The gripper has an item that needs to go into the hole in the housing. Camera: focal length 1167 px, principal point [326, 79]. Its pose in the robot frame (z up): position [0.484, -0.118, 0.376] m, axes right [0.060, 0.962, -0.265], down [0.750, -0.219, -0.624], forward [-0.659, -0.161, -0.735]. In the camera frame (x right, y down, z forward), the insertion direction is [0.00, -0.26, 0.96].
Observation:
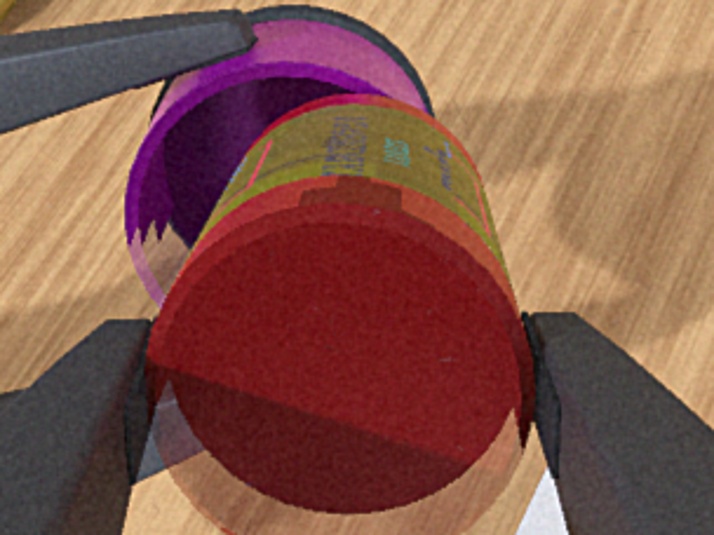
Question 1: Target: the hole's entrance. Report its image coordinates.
[287, 220]

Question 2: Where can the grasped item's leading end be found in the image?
[357, 218]

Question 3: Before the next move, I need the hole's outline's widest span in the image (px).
298 px

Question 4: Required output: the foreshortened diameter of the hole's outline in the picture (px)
276 px

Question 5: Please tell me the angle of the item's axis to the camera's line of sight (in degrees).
17 degrees

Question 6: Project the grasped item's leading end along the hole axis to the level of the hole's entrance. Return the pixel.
[357, 212]

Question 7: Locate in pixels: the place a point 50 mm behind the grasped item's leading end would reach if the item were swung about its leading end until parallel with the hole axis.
[364, 340]

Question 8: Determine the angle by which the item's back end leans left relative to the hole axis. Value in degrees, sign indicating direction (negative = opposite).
3

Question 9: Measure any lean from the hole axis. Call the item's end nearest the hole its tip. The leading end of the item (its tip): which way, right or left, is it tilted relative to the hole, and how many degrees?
Right, 3°

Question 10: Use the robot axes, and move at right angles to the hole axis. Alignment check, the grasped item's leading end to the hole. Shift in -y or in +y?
-y

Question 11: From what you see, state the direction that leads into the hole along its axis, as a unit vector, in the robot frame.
[-0.83, -0.09, -0.55]

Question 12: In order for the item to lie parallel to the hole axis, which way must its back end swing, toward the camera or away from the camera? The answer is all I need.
away

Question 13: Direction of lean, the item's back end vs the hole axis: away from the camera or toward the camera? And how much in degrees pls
toward, 6 degrees

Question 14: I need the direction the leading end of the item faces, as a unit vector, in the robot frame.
[-0.77, -0.06, -0.63]

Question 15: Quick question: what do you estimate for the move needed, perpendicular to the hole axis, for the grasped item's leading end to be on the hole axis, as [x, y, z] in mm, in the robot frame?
[0.0, -14.0, 2.3]

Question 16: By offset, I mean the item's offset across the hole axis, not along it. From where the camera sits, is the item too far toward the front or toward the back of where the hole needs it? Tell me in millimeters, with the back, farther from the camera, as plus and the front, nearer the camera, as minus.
-2.0 mm

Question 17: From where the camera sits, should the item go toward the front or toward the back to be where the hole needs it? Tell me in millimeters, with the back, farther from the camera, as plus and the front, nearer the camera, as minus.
+2.0 mm
